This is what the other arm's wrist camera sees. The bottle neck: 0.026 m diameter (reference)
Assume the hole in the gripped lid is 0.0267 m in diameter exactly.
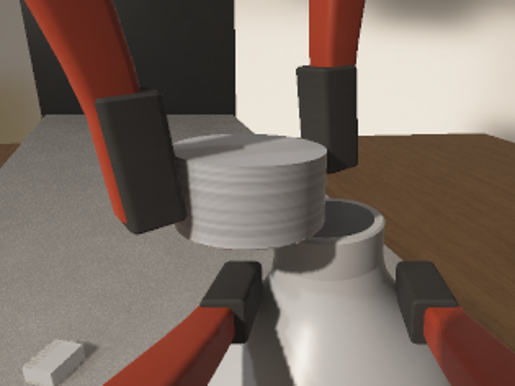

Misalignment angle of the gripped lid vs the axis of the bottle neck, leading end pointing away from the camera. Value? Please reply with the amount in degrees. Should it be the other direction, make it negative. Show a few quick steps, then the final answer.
If it were straight, the gripped lid would be seen about 67° from end-on
It's seen about 69° from end-on
Its back end leans 69 - 67 = 2° away from the camera, so its leading end points towards the camera
Answer: -2

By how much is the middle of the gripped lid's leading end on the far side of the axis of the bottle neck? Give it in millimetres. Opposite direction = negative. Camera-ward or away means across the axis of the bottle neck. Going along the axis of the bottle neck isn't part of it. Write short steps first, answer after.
Leading end at (251, 219), bottle neck at (328, 217)
Gap along the axis ≈ 4.5 mm
Pushed straight on, it lands at (253, 239)
Its miss has a component of 18.9 px towards the camera
Scale that way ≈ 1.91 px/mm
Offset = 18.9 / 1.91 = 9.9 mm
Answer: -9.9

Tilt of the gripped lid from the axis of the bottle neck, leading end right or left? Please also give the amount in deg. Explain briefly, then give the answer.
Leading end at (251, 219)
10 mm back along its center line: (250, 171)
If it were straight, that would be at (247, 172)
The difference has a component of 2.8 px right
At about 5.25 px/mm, that's 2.8 / 5.25 = 0.5 mm
Its back end leans asin(0.5 / 10) = 3° that way, so its leading end points left
Answer: 3 degrees left

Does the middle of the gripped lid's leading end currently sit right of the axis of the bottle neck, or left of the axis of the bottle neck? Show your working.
Leading end at (251, 219), bottle neck at (328, 217)
Gap along the axis ≈ 4.5 mm
Pushed straight on, it lands at (253, 239)
Its miss has a component of 75.7 px left
Scale that way ≈ 4.59 px/mm
Offset = 75.7 / 4.59 = 16.5 mm
Answer: Left

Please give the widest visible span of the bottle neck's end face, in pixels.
109

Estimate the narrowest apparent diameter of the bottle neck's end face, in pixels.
43

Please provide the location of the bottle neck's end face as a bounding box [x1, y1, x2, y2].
[274, 198, 382, 241]

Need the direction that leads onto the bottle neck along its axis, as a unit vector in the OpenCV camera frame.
[0.00, 0.92, 0.39]

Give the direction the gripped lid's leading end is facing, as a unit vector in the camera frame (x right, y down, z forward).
[-0.05, 0.93, 0.35]

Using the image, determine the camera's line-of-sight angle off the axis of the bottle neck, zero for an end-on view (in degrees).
67

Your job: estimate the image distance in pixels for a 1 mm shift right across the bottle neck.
4.3

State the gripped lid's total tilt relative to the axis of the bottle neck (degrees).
4
